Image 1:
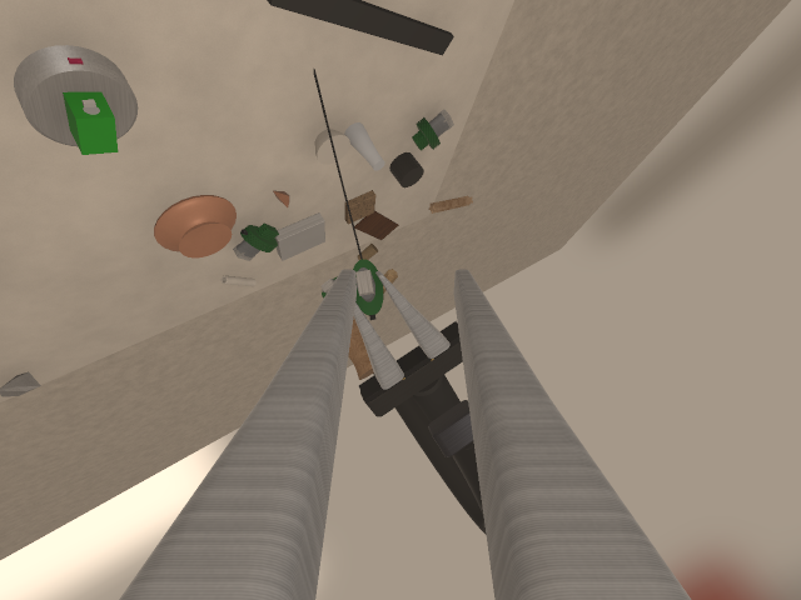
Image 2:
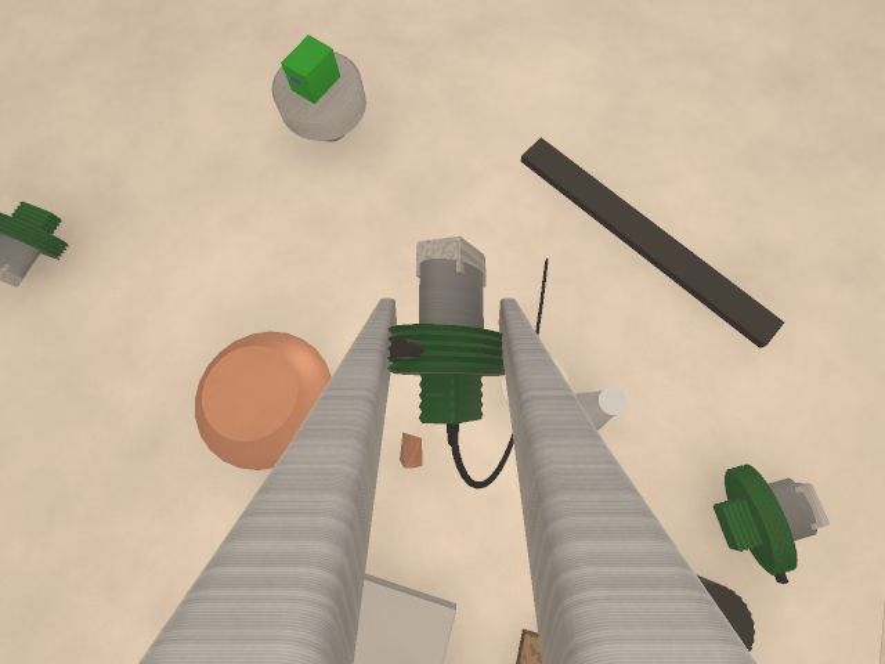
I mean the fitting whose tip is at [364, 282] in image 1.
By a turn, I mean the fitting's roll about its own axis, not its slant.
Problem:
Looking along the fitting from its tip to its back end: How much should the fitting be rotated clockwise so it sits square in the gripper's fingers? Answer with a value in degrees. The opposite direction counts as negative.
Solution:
-23
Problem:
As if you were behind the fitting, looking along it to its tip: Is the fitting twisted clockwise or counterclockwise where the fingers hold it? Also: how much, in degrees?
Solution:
counterclockwise, 23 deg
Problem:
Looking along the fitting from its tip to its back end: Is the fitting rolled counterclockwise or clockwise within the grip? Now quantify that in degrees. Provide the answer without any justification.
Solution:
clockwise, 23 deg
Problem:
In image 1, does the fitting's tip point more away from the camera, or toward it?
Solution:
toward
